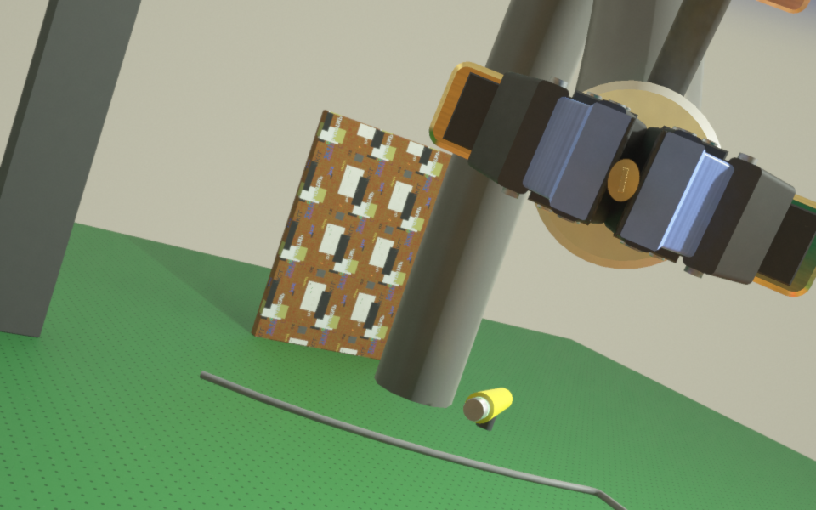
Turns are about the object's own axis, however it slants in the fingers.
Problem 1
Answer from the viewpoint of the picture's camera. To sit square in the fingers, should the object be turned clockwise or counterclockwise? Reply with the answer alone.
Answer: Clockwise
